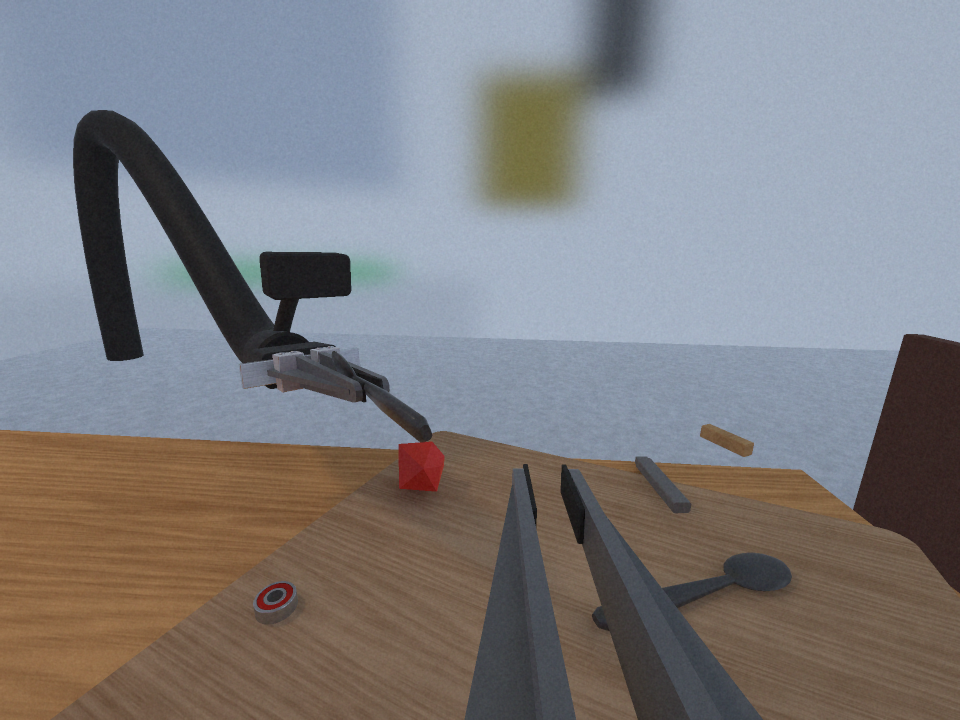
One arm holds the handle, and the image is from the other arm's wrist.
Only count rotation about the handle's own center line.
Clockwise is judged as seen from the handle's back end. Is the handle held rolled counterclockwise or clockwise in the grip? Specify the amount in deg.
clockwise, 20°

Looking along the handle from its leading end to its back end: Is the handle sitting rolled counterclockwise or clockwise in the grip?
counterclockwise

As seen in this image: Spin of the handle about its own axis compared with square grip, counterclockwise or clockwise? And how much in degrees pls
counterclockwise, 20°
